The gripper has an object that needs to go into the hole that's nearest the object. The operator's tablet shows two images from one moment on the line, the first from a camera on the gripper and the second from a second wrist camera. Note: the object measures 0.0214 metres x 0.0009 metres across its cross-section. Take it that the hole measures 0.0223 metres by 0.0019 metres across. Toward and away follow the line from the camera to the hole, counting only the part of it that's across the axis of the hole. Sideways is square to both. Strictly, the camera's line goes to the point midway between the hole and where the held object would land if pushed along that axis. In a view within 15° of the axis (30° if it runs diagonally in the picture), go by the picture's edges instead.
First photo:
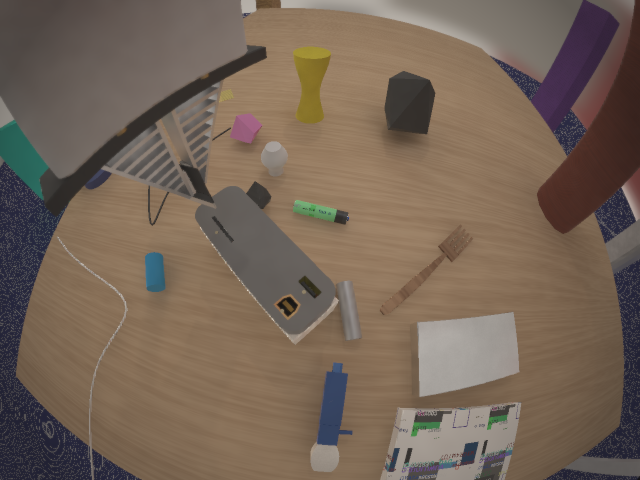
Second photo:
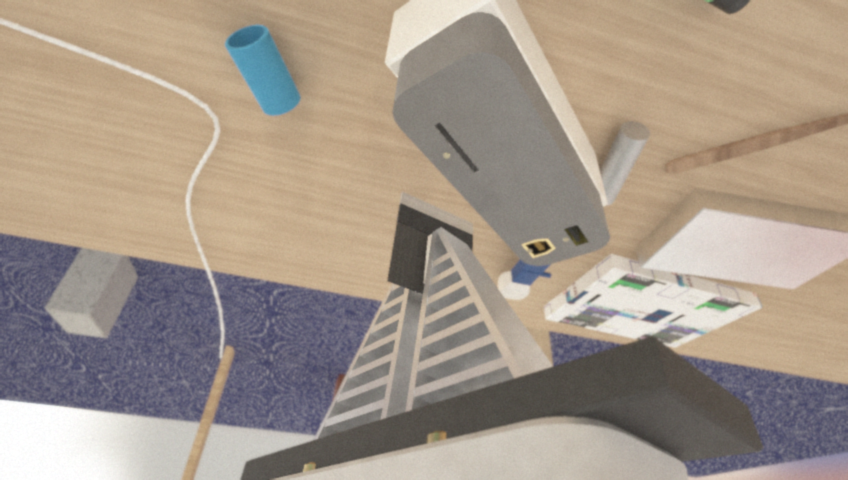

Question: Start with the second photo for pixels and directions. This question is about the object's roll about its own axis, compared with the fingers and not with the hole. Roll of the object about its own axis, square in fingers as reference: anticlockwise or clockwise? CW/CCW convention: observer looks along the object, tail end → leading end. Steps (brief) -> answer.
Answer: Across its leading end, its midline runs from [401, 192] to [472, 224]
Square in the fingers, that would run from [407, 187] to [466, 228]
So it's rolled about 13° anticlockwise
Answer: anticlockwise
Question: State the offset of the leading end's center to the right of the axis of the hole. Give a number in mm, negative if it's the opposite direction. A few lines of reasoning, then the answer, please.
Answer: Leading end at [438, 209], hole at [458, 149]
Gap along the axis ≈ 24.9 mm
Pushed straight in, it lands at [441, 144]
Its miss has a component of 17.1 px to the left
Scale that way ≈ 3.37 px/mm
Offset = 17.1 / 3.37 = 5.1 mm
Answer: -5.1
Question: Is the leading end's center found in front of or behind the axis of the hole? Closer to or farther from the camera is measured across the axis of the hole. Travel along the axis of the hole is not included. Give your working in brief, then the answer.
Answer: The second photo: leading end at [438, 209], hole at [458, 149]
The first photo: leading end at [200, 202], hole at [222, 228]
Let g be the gap along the axis, d the offset away from the second photo's camera, and s the offset to the right in the second photo
s ≈ -5.1 mm
In the second photo it looks 15.2 mm out along the axis: 0.67 g + 0.74 d + 0.02 s = 15.2
In the first photo it looks 17.3 mm out along the axis: 0.56 g - 0.74 d - 0.36 s = 17.3
Solving: g = 25.0 mm, d = -2.0 mm
Answer: in front
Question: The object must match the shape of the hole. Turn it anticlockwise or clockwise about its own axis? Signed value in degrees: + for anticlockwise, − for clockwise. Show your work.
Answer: Across its leading end, its midline runs from [401, 192] to [472, 224]
Matched to the hole, that would run from [414, 183] to [459, 232]
So it's rolled about 26° anticlockwise
Answer: -26
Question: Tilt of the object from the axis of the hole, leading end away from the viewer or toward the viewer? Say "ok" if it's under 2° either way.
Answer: away
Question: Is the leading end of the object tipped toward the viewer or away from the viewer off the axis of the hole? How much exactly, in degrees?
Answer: 3° away
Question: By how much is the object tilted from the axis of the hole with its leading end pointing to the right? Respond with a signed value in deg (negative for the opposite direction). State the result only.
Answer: 1
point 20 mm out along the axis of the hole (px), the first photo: [211, 209]
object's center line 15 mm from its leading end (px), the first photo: [189, 182]
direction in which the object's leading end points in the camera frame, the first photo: [0.00, 0.51, 0.86]
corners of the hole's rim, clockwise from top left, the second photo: [434, 126], [439, 123], [479, 171], [474, 173]
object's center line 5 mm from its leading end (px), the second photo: [436, 223]
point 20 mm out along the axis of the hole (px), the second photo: [457, 200]
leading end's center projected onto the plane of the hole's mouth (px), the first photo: [214, 226]
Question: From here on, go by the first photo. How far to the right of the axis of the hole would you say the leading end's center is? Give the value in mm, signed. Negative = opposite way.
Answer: -3.6
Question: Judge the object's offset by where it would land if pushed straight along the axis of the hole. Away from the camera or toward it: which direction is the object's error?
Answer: Away from the camera.
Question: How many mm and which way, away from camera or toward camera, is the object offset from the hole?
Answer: 4.0 mm away from the camera.
